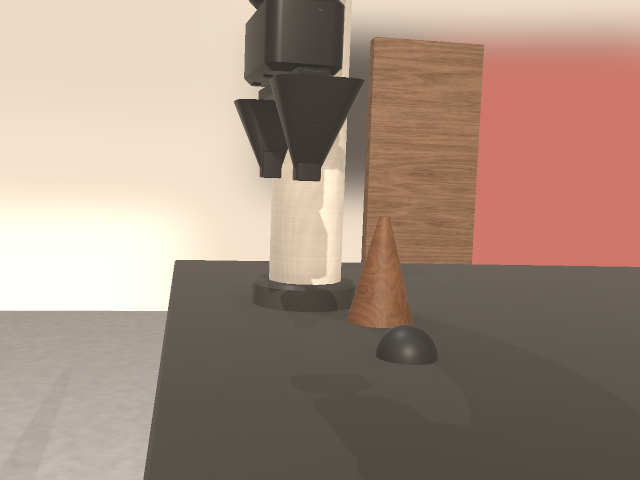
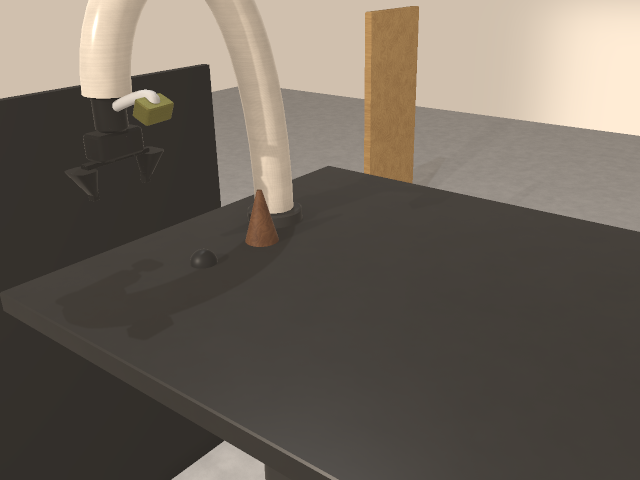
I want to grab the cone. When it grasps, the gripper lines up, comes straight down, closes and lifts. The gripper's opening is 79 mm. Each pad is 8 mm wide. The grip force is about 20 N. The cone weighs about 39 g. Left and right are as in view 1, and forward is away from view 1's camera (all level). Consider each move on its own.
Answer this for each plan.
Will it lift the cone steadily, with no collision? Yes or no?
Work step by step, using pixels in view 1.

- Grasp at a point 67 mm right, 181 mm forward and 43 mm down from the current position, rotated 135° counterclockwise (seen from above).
Open fingertips: (358, 240) and (405, 234)
Their height above the table: 65 mm
Way in: clear.
The fingers overlap it by 16 mm from their tips.
Width at the pads: 15 mm
Once gripped, the pads press on it about 15° from head-on.
Weight: about 39 g
Center of mass: (381, 290), 1 mm horizontally from the middle of where it's gripped
The pads can hold that.
Answer: Yes

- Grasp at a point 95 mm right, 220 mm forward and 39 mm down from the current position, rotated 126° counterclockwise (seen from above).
Open fingertips: (386, 230) and (439, 227)
Their height above the table: 69 mm
Way in: a finger hits the cone at (379, 216).
Answer: No

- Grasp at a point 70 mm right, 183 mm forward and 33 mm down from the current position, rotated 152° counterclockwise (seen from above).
Open fingertips: (380, 226) and (395, 220)
Their height above the table: 75 mm
Way in: clear.
The fingers overlap it by 5 mm from their tips.
Width at the pads: 10 mm
Once gripped, the pads press on it about 15° from head-on.
Weight: about 39 g
Center of mass: (381, 290), 2 mm horizontally from the middle of where it's gripped
The pads can hold that.
Answer: Yes
